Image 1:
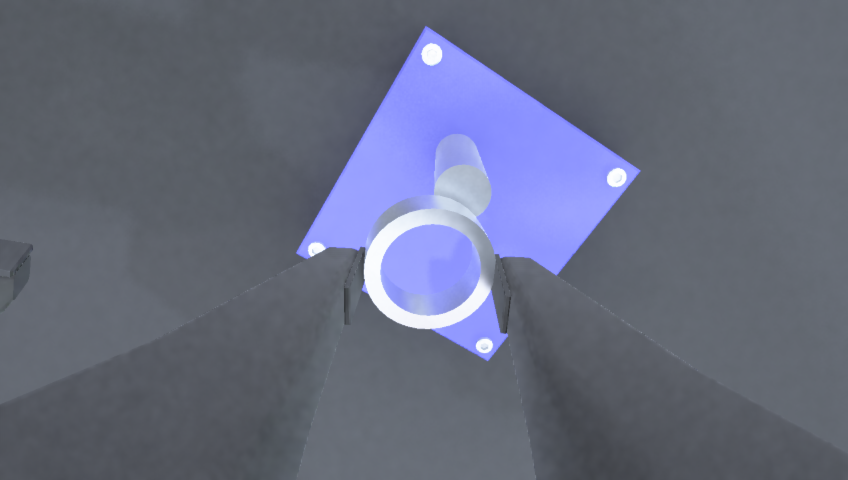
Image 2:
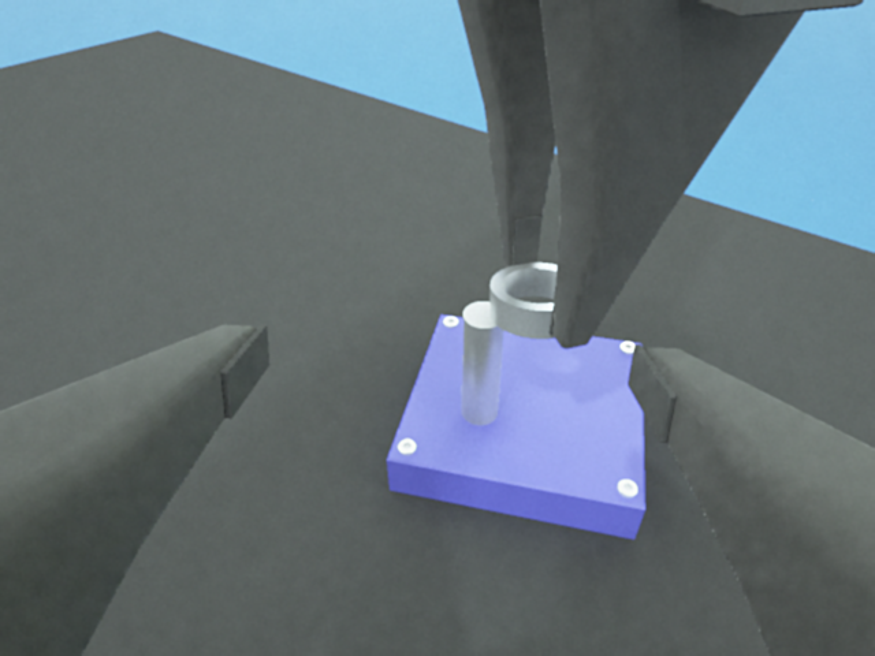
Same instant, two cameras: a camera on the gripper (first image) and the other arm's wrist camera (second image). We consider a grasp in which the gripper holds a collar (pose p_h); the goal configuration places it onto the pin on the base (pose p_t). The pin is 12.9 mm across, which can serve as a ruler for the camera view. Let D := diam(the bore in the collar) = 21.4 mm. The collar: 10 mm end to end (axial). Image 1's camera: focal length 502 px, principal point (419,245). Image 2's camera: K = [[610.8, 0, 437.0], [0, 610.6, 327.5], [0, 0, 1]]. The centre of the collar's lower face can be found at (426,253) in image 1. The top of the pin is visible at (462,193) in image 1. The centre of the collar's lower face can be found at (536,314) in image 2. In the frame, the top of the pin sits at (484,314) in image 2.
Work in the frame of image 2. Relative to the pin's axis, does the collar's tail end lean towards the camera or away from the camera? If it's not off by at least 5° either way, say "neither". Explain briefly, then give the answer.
Leading end at (536,314)
10 mm back along its center line: (538,284)
If it were straight, that would be at (539,287)
The difference has a component of 2.5 px away from the camera
At about 2.03 px/mm, that's 2.5 / 2.03 = 1.2 mm
Its tail end leans asin(1.2 / 10) = 7° that way, so its leading end points towards the camera
Final answer: Away

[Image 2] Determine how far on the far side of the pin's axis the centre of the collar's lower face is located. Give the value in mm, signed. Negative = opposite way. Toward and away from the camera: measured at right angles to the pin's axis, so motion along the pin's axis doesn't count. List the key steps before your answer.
Image 2: leading end at (536,314), pin at (484,314)
Image 1: leading end at (426,253), pin at (462,193)
Let g be the gap along the axis, d the offset away from image 2's camera, and s the offset to the right in image 2
s ≈ 15.6 mm
In image 2 it looks 0.9 mm out along the axis: 0.78 g + 0.63 d - 0.03 s = 0.9
In image 1 it looks -10.3 mm across the axis (right is positive): 0.8 d - 0.6 s = -10.3
Solving: g = 2.7 mm, d = -1.2 mm
Final answer: -1.2

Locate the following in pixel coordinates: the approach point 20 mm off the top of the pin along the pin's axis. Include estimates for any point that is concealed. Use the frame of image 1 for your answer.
(467,221)

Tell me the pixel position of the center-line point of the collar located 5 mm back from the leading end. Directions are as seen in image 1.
(428,262)

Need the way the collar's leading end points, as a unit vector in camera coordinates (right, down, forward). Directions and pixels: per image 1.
[-0.09, -0.38, 0.92]

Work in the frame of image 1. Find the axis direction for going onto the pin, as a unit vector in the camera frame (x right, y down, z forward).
[0.04, -0.36, 0.93]

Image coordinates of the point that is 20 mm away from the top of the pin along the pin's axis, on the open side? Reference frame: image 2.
(487,260)

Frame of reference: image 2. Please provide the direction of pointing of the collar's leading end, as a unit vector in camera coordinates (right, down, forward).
[0.03, 0.84, 0.55]

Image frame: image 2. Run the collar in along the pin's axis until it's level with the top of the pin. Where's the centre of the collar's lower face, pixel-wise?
(535,321)

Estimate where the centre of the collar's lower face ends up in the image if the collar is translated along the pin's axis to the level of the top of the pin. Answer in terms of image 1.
(426,248)
